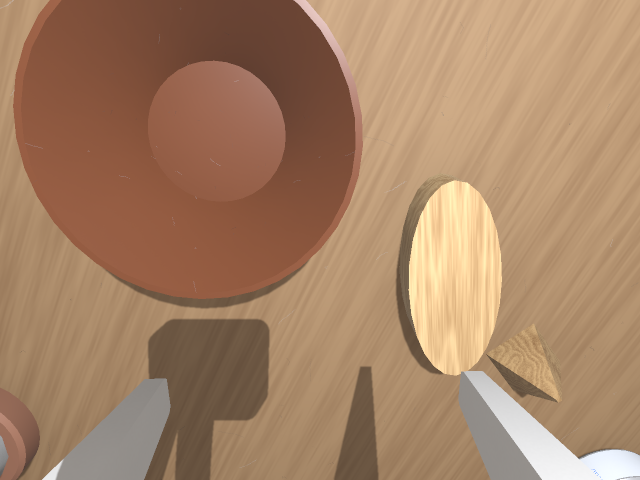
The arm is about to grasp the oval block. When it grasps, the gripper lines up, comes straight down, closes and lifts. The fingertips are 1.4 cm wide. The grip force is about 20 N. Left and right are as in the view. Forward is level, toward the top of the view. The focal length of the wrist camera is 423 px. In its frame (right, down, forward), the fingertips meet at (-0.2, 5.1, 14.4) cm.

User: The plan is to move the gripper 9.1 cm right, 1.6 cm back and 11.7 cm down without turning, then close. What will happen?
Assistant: The fingers miss it, and close on air.
